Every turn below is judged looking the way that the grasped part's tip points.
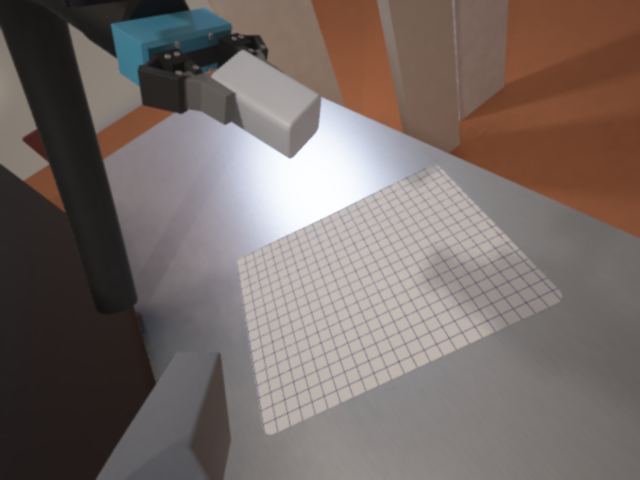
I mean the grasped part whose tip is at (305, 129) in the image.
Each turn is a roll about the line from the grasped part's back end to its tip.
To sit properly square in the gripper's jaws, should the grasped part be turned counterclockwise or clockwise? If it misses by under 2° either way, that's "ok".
Counterclockwise

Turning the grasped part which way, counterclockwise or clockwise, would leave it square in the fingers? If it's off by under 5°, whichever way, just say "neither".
Counterclockwise
